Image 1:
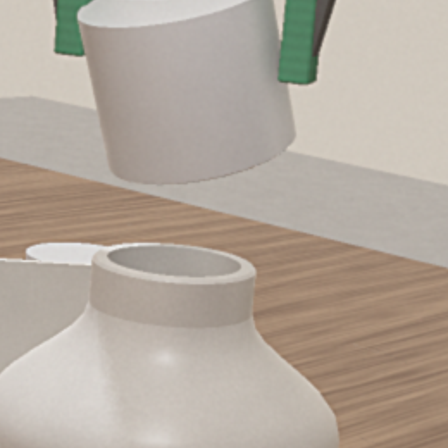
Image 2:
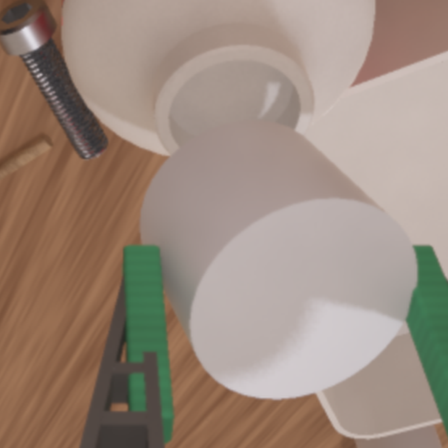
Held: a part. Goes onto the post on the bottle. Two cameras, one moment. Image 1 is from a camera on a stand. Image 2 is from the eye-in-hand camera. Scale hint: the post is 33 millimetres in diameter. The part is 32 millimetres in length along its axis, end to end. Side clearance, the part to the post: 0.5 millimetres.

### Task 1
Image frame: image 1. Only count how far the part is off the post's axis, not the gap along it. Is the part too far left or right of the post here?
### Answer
right

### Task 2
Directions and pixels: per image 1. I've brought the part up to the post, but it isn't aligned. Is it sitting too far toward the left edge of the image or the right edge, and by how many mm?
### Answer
The right edge, 4 mm

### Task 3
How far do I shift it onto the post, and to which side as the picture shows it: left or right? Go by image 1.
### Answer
4 mm to the left

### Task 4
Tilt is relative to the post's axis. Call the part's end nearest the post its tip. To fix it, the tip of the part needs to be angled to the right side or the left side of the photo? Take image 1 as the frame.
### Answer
It needs to be angled to the left side.

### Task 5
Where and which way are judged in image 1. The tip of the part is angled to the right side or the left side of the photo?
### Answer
It is angled to the right side.

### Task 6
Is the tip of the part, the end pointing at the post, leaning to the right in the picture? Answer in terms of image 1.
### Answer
Yes

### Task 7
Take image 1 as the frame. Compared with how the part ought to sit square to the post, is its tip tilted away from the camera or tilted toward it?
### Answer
Away from the camera

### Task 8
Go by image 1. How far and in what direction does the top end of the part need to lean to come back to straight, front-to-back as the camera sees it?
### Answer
10° away from the camera

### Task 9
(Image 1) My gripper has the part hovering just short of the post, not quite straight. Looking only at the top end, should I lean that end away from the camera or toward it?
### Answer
Away from the camera.

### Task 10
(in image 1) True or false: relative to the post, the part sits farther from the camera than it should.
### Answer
True
